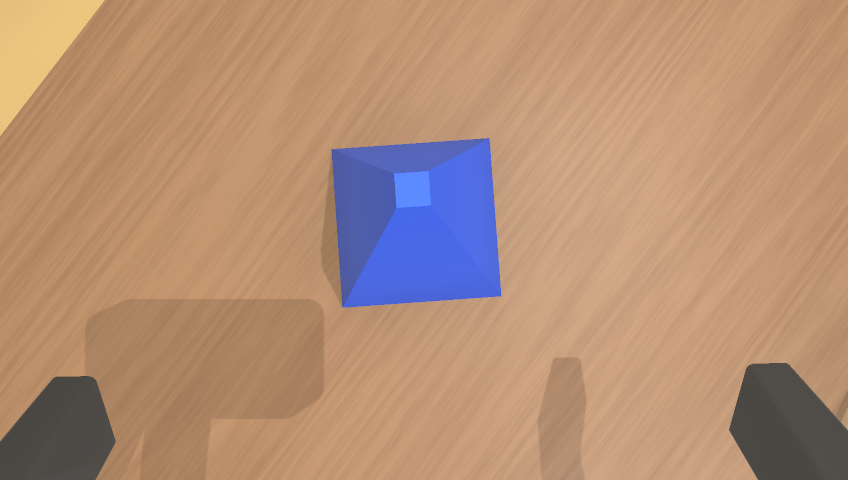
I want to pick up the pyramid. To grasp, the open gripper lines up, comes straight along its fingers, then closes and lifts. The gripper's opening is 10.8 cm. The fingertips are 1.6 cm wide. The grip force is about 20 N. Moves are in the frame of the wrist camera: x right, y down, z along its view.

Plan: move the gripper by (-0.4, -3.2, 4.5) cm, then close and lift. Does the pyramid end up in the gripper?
Yes.

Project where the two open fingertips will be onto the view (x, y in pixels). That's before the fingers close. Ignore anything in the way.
(178, 230) and (630, 222)

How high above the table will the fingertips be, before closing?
3.3 cm
